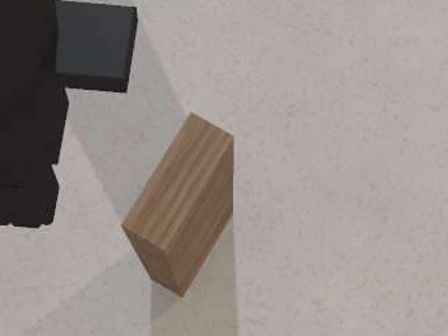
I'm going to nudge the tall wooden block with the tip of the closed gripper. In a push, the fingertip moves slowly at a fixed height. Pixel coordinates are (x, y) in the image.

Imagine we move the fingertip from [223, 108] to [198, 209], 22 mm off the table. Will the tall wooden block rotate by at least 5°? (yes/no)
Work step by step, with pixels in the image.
In the image, it goes mostly down.
The center of mass is at [186, 218]. Projected to the push's height, it's at [189, 235].
The push's line passes through the center of mass.
Pushing down, through the center of mass, slides it with almost no turn.
Answer: no
